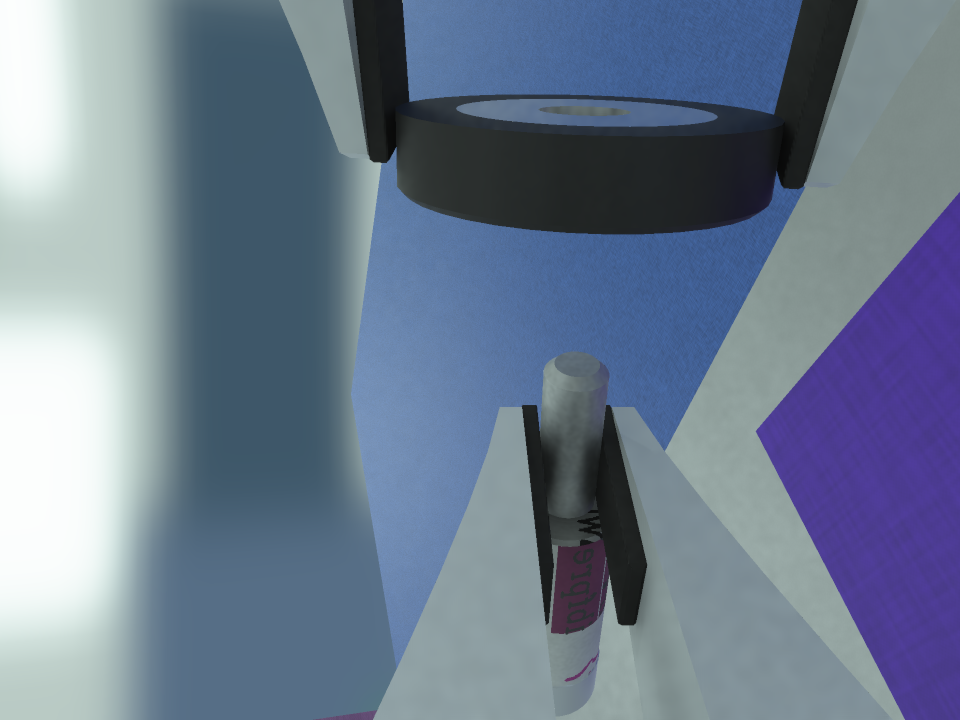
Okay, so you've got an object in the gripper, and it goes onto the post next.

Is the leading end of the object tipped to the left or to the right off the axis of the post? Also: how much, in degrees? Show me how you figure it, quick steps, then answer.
Leading end at (578, 190)
10 mm back along its center line: (585, 101)
If it were straight, that would be at (585, 104)
The difference has a component of 0.8 px to the left
At about 9.01 px/mm, that's 0.8 / 9.01 = 0.1 mm
Its rear end leans asin(0.1 / 10) = 1° that way, so its leading end points to the right
=> 1 degree right
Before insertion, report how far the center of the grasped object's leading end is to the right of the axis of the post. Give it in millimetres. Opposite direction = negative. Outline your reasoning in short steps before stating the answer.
Leading end at (578, 190), post at (577, 364)
Gap along the axis ≈ 23.8 mm
Pushed straight on, it lands at (565, 357)
Its miss has a component of 12.0 px to the left
Scale that way ≈ 7.52 px/mm
Offset = 12.0 / 7.52 = 1.6 mm
=> -1.6
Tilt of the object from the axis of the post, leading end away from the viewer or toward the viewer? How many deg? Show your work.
Leading end at (578, 190)
10 mm back along its center line: (585, 101)
If it were straight, that would be at (585, 104)
The difference has a component of 4.5 px away from the viewer
At about 2.51 px/mm, that's 4.5 / 2.51 = 1.8 mm
Its rear end leans asin(1.8 / 10) = 10° that way, so its leading end points toward the viewer
=> 10 degrees toward
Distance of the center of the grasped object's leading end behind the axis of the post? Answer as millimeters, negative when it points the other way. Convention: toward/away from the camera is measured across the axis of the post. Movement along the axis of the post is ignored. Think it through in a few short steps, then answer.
Leading end at (578, 190), post at (577, 364)
Gap along the axis ≈ 23.8 mm
Pushed straight on, it lands at (565, 357)
Its miss has a component of 5.3 px away from the viewer
Scale that way ≈ 4.15 px/mm
Offset = 5.3 / 4.15 = 1.3 mm
=> 1.3
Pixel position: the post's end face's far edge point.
(578, 351)
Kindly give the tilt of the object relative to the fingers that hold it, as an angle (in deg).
17
